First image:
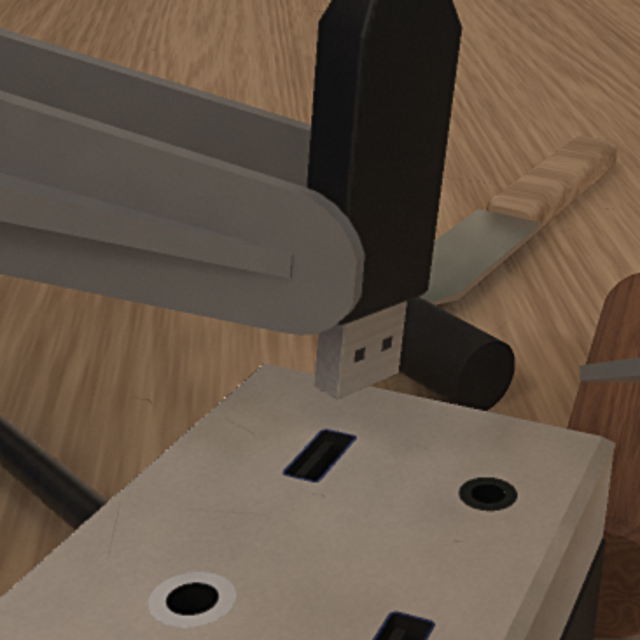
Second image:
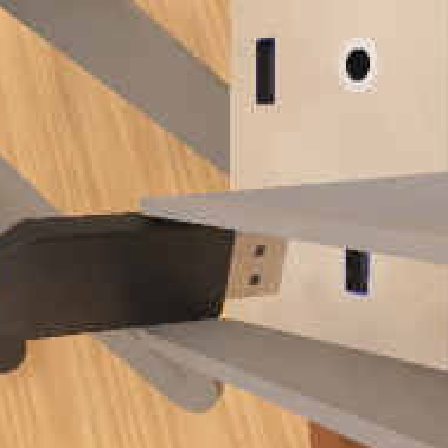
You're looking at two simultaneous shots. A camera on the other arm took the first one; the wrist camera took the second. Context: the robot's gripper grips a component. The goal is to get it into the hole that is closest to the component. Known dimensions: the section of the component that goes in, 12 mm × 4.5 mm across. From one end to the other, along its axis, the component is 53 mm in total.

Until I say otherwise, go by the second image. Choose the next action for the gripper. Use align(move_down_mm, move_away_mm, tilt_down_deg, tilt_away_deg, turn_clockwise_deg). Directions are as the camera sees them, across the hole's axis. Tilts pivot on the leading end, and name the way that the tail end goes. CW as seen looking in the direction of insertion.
align(0.6, -5.5, -1, -5, -19)

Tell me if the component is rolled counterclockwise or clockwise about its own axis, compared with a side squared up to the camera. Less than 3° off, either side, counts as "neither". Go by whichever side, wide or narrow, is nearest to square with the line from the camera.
Clockwise

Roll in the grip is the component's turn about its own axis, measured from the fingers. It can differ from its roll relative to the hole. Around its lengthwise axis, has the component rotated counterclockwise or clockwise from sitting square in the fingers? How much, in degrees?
Clockwise, 19°

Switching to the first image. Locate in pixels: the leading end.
(356, 380)

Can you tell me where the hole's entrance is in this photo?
(320, 454)

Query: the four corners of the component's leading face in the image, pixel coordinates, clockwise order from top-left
(312, 387), (374, 361), (399, 373), (337, 401)

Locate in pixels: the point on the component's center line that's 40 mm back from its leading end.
(387, 83)

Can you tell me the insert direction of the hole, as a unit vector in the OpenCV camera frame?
[-0.07, 0.87, 0.49]

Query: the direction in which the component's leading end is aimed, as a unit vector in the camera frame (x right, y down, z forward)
[-0.16, 0.87, 0.47]

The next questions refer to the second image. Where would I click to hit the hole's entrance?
(357, 256)

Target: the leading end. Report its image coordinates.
(277, 257)

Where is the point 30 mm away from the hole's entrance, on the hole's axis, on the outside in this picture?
(218, 264)

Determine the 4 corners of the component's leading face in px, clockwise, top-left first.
(276, 219), (291, 230), (279, 294), (264, 283)

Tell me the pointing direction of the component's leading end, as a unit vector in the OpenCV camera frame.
[0.90, -0.01, 0.44]

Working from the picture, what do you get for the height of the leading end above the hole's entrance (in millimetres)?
13.1 mm

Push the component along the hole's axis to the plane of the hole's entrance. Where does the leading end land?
(334, 254)

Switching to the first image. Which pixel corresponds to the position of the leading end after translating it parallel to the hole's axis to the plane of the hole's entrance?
(357, 462)
